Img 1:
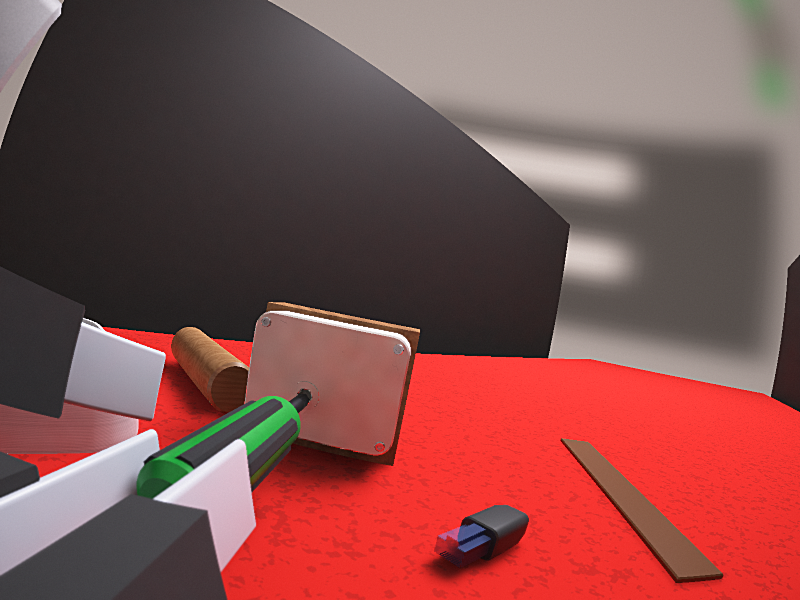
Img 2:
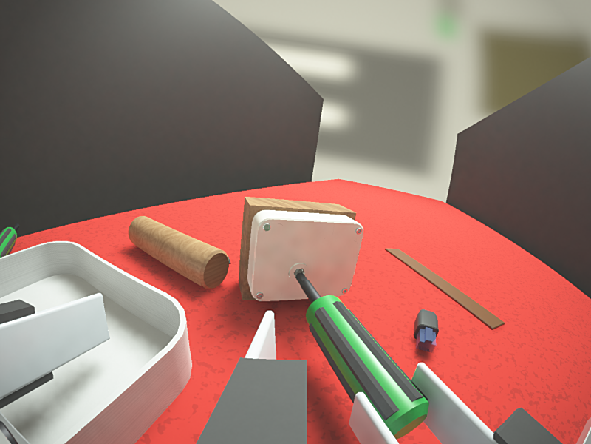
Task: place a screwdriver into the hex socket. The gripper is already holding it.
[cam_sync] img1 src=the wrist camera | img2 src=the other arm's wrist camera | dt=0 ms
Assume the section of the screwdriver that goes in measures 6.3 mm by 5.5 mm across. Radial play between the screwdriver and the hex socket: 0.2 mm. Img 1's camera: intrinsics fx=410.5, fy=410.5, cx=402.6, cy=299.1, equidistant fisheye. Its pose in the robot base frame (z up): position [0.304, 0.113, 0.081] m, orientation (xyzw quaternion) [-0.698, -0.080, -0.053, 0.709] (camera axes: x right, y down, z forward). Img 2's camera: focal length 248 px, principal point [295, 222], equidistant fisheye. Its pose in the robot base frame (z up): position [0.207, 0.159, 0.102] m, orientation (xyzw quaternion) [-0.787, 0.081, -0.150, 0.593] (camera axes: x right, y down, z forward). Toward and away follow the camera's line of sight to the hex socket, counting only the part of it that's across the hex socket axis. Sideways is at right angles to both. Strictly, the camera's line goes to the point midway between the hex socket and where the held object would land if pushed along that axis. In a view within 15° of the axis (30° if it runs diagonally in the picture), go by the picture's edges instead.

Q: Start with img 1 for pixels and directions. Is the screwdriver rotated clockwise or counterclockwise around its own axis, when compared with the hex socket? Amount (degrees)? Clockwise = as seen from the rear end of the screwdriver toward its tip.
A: counterclockwise, 12°
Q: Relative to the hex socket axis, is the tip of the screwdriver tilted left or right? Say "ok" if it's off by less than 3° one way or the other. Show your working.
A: Tip at [303, 399]
50 mm back along its center line: [263, 431]
If it were straight, that would be at [263, 431]
The difference has a component of 0.0 px right
At about 2.75 px/mm, that's 0.0 / 2.75 = 0.0 mm
Its rear end leans asin(0.0 / 50) = 0° that way
Final answer: ok
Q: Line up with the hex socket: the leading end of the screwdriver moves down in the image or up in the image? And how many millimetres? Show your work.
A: Tip at [303, 399], hex socket at [304, 396]
Gap along the axis ≈ 1.6 mm
Pushed straight in, it lands at [304, 398]
Its miss has a component of 2.8 px down in the image
Scale that way ≈ 2.14 px/mm
Offset = 2.8 / 2.14 = 1.3 mm
Final answer: up, 1.3 mm
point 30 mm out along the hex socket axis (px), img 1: [283, 412]
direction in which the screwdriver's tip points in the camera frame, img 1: [0.04, 0.02, 1.00]
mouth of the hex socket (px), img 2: [299, 273]
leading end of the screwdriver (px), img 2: [299, 276]
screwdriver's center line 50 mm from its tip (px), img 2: [334, 325]
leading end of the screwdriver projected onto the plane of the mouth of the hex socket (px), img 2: [299, 275]
